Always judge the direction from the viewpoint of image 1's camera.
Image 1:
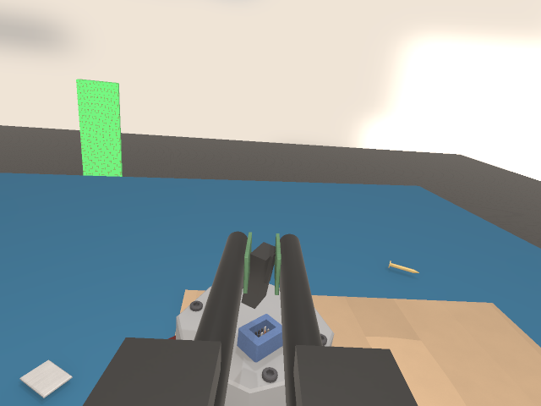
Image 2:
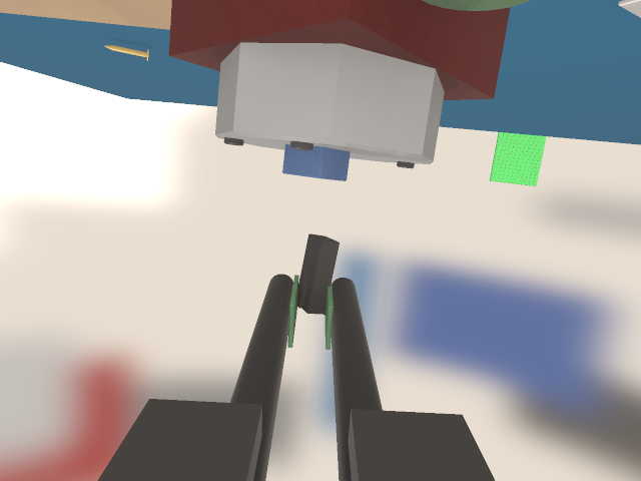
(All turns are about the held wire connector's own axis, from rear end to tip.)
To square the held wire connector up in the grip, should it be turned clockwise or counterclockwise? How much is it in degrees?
25° counterclockwise
